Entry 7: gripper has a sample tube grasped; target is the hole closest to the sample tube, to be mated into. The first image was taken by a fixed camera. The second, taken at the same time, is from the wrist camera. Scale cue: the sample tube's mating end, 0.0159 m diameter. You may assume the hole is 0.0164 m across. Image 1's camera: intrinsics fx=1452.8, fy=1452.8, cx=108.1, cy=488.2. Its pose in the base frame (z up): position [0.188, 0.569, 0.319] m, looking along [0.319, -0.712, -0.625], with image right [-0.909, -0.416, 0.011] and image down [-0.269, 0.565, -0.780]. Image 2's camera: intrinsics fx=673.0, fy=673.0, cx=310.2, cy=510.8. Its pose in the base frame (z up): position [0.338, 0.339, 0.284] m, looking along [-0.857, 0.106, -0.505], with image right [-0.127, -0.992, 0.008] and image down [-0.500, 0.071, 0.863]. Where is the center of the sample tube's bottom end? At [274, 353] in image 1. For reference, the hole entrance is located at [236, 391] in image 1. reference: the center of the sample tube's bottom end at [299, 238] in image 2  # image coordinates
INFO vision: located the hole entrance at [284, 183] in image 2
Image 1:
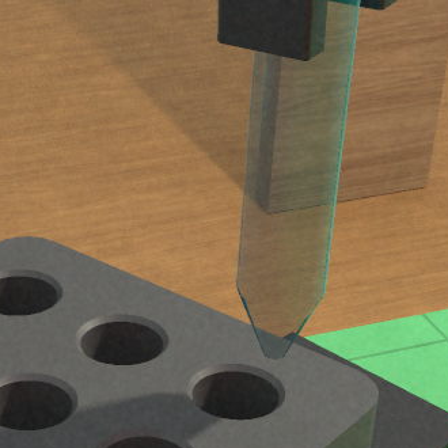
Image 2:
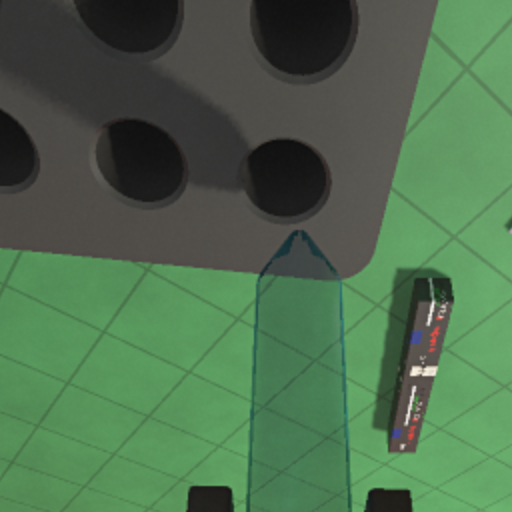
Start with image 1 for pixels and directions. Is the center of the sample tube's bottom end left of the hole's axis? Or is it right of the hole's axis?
Right

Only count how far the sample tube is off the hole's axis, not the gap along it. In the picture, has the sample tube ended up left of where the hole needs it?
No

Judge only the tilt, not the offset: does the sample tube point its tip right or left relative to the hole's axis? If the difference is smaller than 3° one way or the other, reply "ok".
ok

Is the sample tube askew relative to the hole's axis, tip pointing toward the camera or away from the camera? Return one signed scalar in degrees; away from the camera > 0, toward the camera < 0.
0
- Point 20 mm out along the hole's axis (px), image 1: [243, 299]
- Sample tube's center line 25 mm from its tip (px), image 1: [285, 232]
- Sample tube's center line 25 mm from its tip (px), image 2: [299, 331]
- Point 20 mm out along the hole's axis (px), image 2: [282, 251]
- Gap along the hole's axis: 8.9 mm
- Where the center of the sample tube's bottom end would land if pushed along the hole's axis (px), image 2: [299, 209]
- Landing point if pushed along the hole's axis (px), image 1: [270, 393]
